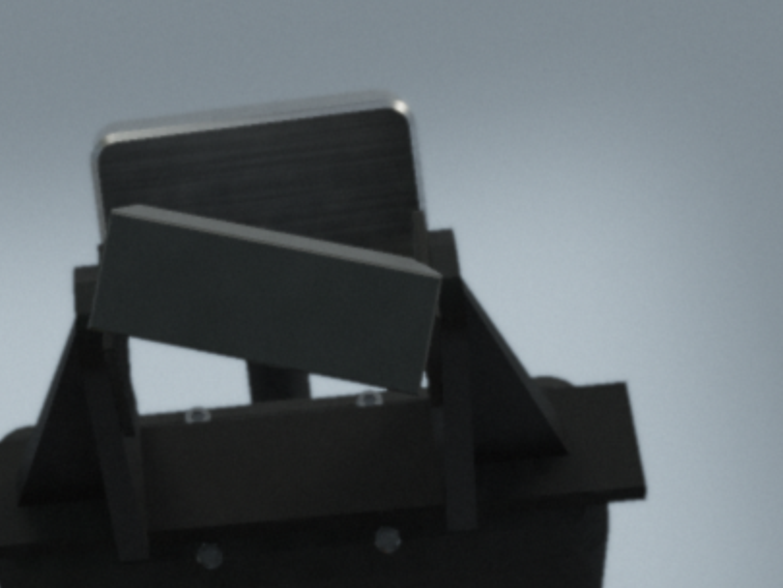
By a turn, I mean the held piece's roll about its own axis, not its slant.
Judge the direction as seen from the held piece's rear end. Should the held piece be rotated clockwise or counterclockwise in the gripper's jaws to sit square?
Clockwise

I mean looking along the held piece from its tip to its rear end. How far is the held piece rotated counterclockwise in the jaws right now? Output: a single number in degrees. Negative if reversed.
-17

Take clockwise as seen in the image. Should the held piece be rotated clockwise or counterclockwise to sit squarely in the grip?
Counterclockwise

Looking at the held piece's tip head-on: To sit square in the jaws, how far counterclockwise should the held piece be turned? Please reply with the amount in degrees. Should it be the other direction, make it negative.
17
